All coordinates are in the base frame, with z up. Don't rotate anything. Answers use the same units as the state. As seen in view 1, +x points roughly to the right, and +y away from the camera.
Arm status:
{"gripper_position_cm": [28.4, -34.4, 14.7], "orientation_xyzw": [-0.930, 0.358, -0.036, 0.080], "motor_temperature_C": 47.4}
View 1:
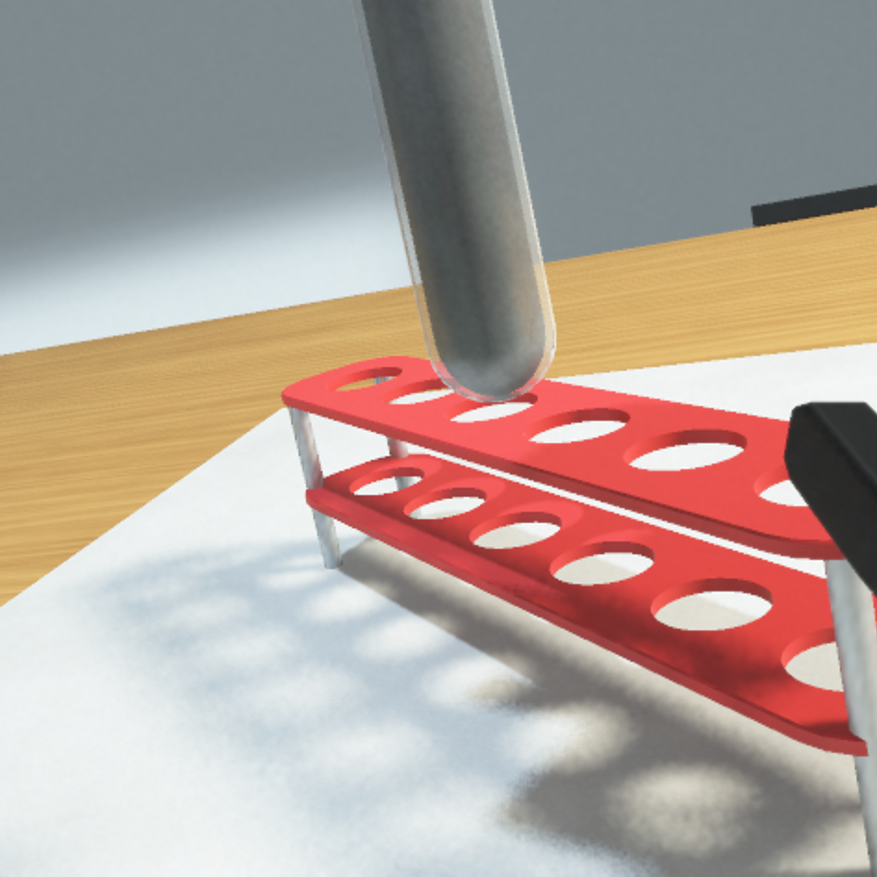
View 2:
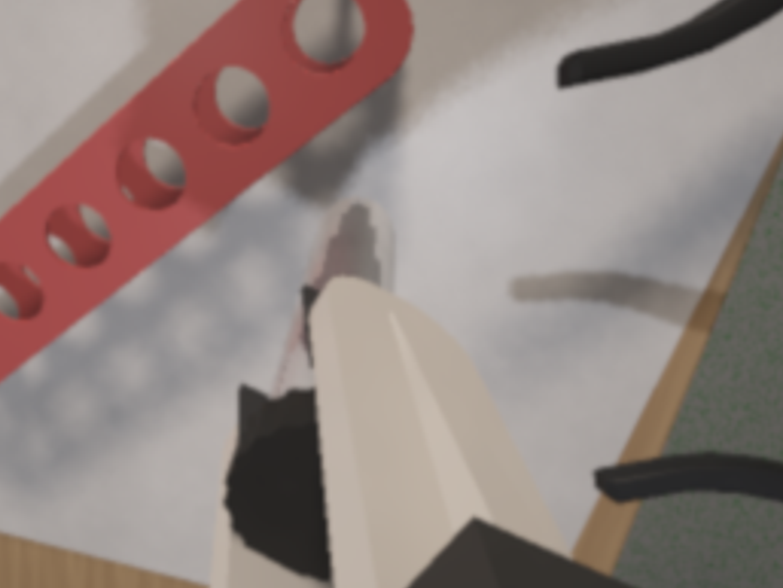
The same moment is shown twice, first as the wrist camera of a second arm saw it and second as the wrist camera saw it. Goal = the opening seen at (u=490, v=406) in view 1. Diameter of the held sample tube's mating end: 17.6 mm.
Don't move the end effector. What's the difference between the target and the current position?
[0.0, 0.0, 0.0]
